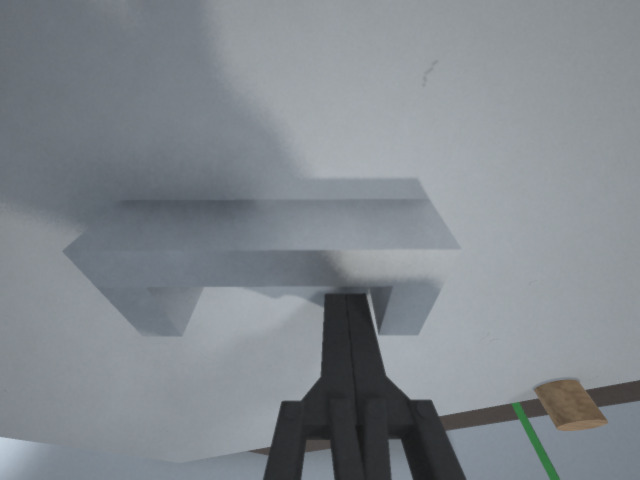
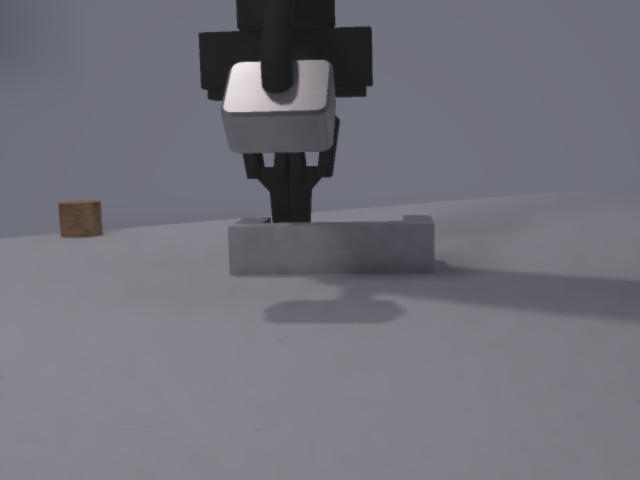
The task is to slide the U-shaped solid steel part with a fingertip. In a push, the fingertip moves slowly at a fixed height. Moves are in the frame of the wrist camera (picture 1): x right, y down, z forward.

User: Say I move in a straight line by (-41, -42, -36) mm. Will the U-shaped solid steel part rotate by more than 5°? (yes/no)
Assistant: no
